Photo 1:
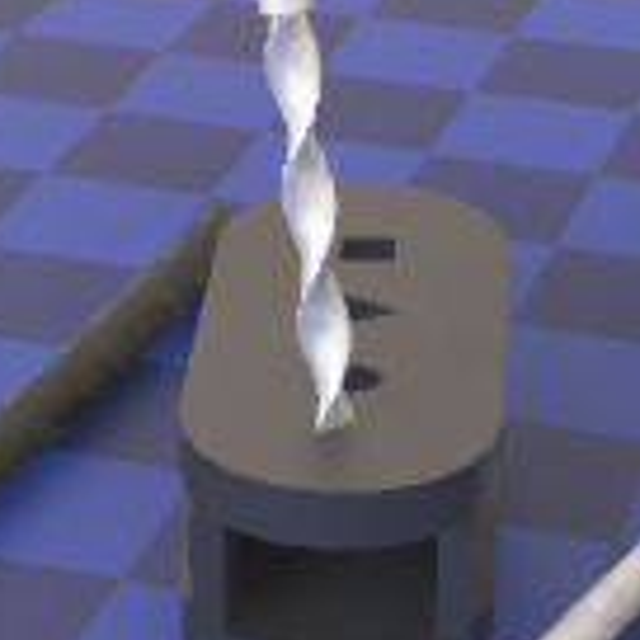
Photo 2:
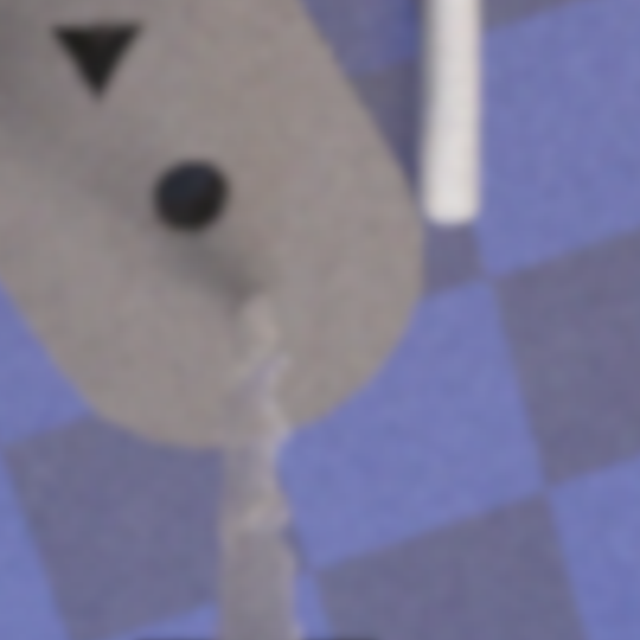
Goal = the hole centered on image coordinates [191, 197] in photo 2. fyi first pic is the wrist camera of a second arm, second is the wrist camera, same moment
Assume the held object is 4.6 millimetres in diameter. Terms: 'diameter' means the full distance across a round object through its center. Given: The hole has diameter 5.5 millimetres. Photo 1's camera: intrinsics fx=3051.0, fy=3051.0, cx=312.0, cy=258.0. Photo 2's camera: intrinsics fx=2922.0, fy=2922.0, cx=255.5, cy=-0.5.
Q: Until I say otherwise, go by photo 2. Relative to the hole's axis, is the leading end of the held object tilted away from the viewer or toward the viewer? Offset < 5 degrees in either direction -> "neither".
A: Away
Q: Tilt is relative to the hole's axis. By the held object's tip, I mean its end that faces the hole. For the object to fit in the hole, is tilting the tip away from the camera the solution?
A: No
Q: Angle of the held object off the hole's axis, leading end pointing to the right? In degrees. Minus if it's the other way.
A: 9
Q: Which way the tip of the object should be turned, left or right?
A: It should be turned to the left.
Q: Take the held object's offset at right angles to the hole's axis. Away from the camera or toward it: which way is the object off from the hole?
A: away
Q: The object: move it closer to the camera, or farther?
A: Closer
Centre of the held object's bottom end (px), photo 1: [334, 422]
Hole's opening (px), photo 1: [351, 376]
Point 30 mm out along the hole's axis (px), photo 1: [356, 61]
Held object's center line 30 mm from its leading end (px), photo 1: [295, 83]
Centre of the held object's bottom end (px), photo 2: [255, 321]
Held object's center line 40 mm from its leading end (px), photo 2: [255, 594]
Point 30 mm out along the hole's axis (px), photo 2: [273, 400]
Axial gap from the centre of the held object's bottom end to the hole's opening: 1.0 mm
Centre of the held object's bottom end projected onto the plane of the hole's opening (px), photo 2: [253, 315]
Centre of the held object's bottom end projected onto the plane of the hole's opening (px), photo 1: [334, 432]
